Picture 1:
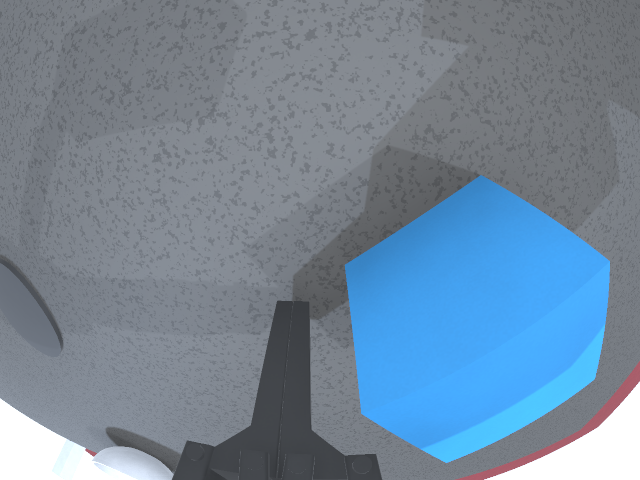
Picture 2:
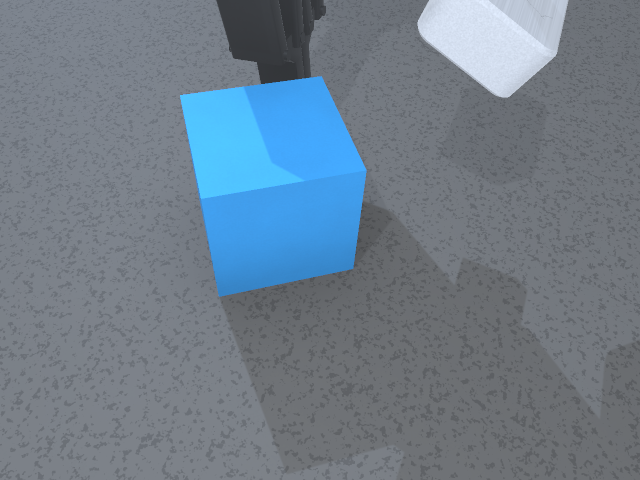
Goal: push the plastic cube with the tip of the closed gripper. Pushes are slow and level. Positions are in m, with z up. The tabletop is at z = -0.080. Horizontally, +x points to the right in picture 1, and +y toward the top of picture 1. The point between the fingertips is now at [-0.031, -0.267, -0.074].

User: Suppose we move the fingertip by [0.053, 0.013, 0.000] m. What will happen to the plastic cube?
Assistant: It slides along with almost no turn.
